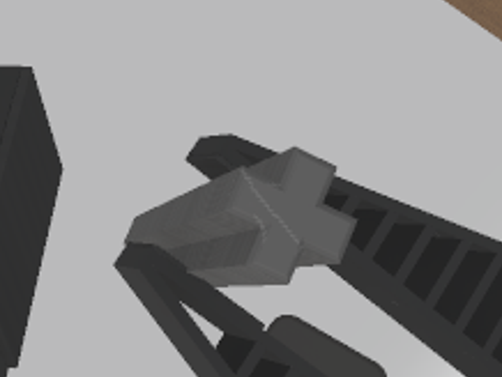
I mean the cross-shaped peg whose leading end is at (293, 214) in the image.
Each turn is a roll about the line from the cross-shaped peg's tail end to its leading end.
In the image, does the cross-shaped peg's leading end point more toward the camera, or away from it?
Toward
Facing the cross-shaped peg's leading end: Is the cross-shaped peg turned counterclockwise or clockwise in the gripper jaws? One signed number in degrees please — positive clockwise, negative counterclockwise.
-10.7
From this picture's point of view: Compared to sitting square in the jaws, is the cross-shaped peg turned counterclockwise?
Yes
